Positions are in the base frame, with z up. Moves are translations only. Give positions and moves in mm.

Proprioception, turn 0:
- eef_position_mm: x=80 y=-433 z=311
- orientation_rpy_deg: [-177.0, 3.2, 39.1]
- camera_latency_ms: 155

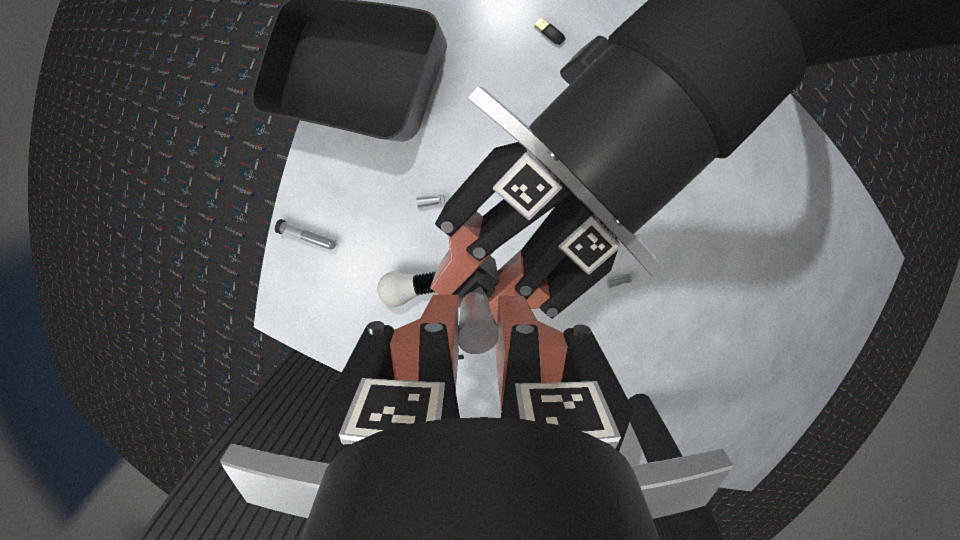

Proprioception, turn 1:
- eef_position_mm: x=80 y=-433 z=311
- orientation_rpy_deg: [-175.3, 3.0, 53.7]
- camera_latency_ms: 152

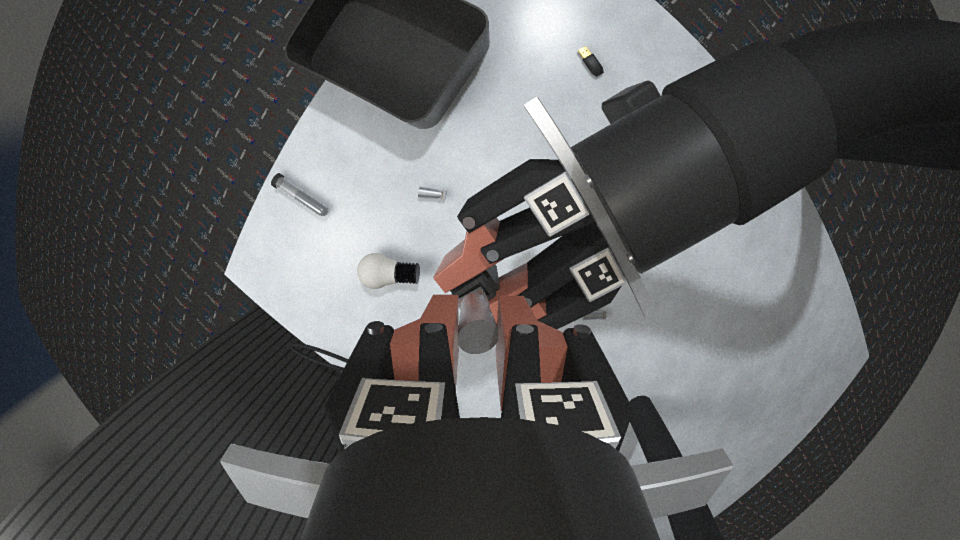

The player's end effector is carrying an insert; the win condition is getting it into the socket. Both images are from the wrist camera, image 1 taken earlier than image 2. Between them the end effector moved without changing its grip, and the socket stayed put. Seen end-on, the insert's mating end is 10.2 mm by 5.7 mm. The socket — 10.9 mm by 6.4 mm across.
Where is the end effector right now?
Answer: x=80 y=-433 z=311
